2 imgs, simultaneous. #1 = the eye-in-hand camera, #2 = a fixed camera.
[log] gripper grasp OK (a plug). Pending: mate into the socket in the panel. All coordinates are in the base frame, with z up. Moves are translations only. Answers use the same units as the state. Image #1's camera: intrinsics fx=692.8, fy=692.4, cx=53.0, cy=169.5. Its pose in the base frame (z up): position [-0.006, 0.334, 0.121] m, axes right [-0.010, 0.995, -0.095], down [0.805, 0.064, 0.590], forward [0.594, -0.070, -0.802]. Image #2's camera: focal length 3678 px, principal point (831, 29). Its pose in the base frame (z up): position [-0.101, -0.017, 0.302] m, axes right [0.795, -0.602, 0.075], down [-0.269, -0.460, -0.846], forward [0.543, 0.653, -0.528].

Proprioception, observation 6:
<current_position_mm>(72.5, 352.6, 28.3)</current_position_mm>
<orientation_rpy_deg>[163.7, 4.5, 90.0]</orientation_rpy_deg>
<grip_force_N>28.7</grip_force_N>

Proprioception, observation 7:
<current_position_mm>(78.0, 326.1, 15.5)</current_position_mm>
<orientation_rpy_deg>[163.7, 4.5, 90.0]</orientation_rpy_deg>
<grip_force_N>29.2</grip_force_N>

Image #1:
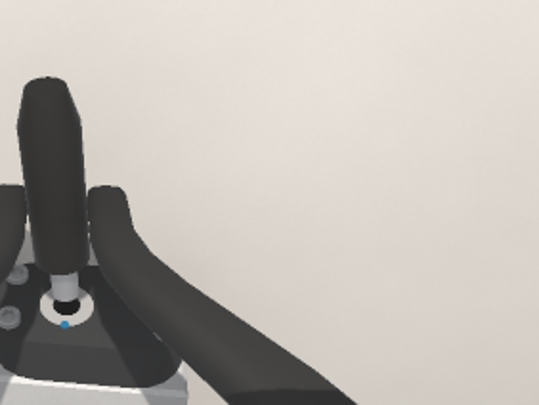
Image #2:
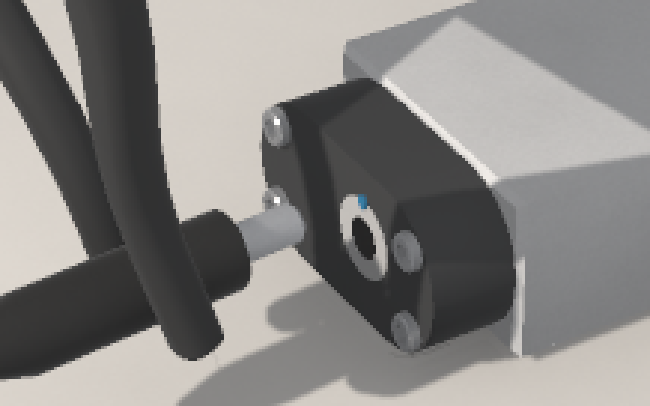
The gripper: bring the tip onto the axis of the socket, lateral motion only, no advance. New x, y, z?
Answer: (78.0, 325.9, 9.1)
